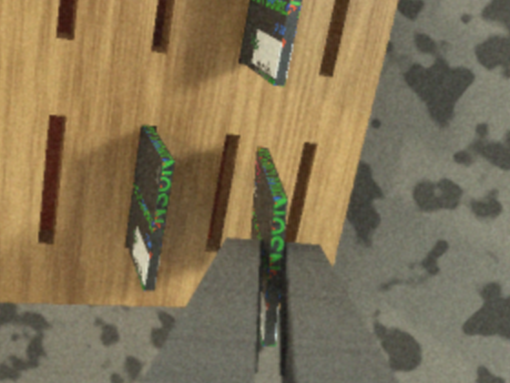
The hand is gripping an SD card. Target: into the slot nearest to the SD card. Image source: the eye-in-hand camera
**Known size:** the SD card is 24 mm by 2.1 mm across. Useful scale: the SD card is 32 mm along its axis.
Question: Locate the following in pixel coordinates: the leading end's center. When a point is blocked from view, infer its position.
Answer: (257, 209)
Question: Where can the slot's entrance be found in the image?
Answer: (222, 195)
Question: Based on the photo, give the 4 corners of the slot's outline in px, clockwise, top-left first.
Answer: (225, 133), (240, 135), (219, 252), (204, 251)
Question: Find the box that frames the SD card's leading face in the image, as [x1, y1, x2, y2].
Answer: [248, 146, 267, 268]
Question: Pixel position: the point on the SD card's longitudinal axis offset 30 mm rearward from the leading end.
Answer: (273, 270)
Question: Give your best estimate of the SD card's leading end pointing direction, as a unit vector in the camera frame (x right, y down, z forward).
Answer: [-0.08, -0.35, 0.93]
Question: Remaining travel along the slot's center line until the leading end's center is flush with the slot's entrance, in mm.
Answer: 9.4 mm
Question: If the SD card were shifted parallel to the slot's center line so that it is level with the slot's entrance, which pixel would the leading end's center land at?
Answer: (244, 191)
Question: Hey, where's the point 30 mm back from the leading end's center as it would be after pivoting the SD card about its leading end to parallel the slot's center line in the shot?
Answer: (315, 280)
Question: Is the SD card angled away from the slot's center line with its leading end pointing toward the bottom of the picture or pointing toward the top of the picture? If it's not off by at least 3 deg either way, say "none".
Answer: down
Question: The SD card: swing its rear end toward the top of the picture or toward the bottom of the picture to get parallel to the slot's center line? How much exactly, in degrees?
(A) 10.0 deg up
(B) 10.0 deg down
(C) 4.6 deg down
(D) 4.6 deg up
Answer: C
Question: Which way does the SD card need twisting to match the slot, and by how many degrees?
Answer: Clockwise, 6.5°
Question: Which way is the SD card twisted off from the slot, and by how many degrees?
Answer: Counterclockwise, 6.5°
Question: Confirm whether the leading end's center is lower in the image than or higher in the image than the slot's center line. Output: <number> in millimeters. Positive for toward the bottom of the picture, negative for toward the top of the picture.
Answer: -0.2
